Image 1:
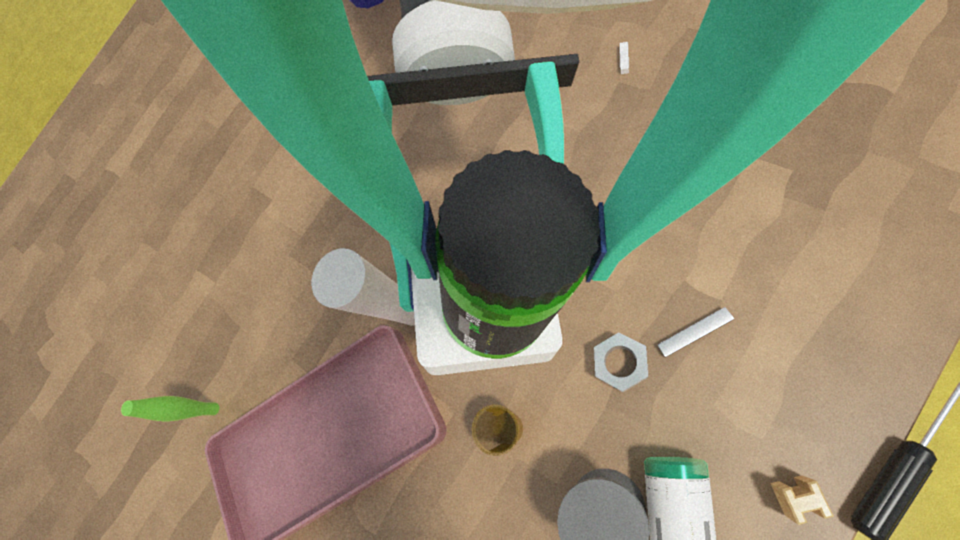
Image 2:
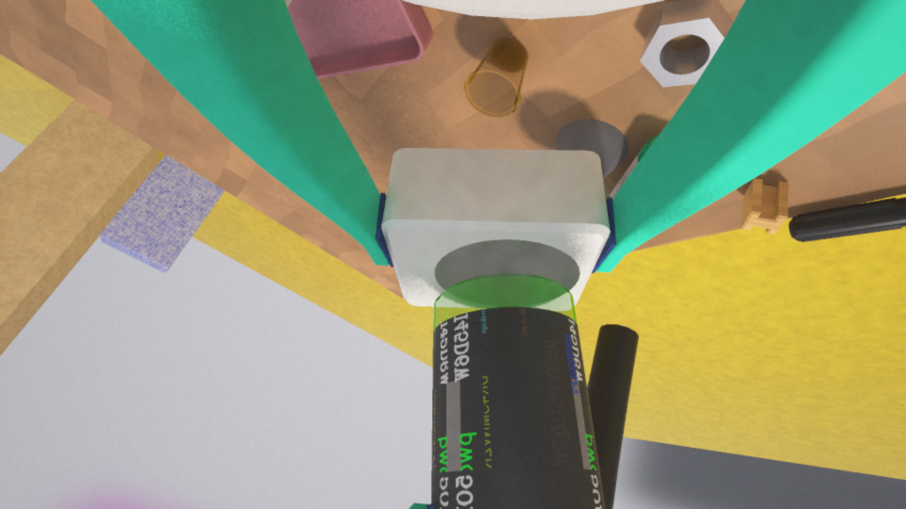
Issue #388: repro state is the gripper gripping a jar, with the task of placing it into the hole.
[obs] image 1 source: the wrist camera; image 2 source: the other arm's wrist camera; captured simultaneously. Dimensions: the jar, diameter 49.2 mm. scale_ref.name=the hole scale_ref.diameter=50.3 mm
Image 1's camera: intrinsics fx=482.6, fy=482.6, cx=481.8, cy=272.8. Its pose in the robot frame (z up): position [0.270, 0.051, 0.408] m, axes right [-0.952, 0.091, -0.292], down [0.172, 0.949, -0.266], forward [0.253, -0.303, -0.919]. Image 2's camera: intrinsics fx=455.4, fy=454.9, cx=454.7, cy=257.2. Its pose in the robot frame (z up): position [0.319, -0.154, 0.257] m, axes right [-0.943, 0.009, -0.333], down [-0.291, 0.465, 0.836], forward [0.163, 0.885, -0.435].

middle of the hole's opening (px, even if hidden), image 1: (494, 296)
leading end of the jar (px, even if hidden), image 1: (494, 307)
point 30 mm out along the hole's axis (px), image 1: (495, 276)
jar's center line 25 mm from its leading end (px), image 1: (499, 291)
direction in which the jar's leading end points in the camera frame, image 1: [-0.05, 0.33, 0.94]
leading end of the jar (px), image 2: (502, 301)
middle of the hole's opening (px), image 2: (506, 277)
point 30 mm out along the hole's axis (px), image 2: (506, 361)
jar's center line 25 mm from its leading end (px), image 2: (507, 371)
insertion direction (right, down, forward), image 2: [0.05, -0.87, 0.49]
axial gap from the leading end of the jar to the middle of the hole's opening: 6.2 mm
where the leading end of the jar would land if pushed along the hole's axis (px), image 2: (502, 286)
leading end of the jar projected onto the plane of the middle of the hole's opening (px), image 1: (494, 310)
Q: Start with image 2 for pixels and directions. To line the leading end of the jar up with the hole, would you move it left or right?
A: right
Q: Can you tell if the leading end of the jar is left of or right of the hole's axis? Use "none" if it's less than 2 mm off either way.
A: none
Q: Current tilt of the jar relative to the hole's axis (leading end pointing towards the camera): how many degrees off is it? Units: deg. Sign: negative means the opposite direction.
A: 1
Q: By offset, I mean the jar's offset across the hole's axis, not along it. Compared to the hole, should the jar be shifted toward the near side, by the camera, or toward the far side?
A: Toward the near side, 7.0 mm.
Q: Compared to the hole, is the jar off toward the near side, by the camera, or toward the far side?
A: Toward the far side, 7.0 mm.
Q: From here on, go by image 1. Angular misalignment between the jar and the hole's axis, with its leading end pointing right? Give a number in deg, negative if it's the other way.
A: -4
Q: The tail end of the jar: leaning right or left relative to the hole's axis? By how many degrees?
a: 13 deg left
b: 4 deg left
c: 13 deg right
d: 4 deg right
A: d
